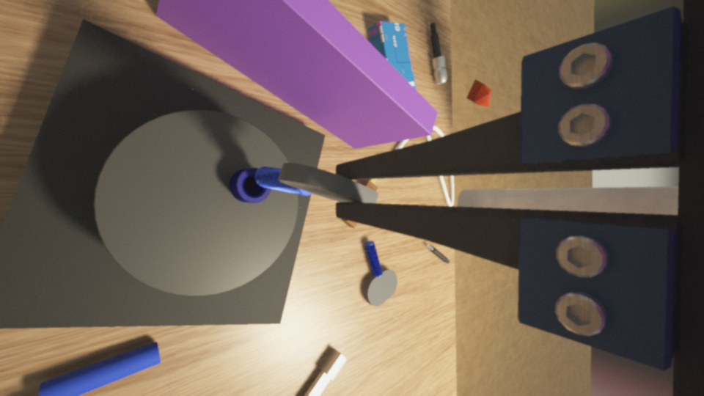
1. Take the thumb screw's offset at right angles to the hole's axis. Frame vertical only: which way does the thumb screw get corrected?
Toward the bottom
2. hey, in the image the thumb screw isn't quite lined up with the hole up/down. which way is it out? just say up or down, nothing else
up
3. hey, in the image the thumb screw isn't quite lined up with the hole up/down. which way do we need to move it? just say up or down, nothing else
down
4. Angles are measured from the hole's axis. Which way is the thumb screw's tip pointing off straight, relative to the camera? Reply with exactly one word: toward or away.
toward
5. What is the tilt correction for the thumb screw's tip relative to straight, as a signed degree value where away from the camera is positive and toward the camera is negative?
+9°
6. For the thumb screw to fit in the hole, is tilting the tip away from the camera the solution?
Yes
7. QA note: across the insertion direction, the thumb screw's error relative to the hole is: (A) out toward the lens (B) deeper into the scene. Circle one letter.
B
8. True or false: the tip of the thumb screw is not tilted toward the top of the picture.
False
